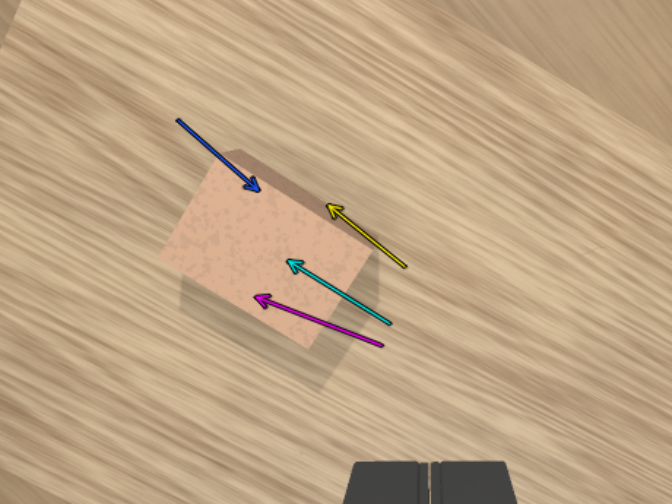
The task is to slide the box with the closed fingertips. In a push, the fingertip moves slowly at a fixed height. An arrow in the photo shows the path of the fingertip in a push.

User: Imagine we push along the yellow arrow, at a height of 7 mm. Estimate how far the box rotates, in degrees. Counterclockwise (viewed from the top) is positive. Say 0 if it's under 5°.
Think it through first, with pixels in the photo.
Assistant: The push goes from (404, 266) to (329, 205).
In the photo, it goes mostly left.
The center of mass is at (273, 246). Projected to the push's height, it's at (277, 243).
The push's line passes above the center of mass.
Pushing left, above the center of mass, turns it counterclockwise.
Answer: 38
